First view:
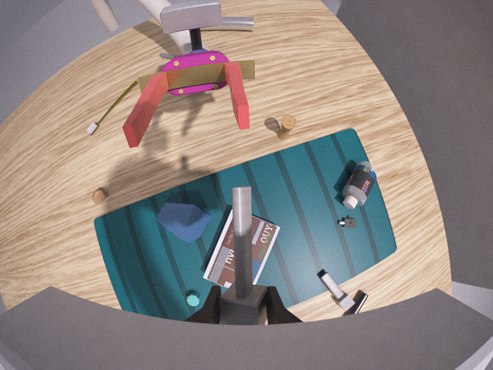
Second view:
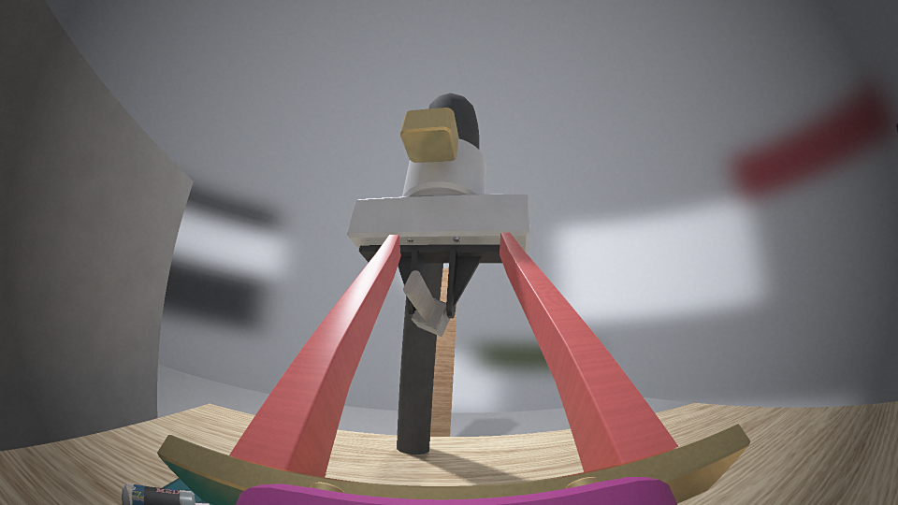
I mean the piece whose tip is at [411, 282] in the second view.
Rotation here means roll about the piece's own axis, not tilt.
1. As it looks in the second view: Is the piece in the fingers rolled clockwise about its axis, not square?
yes
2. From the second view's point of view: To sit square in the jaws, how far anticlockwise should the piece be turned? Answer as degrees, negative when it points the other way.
20
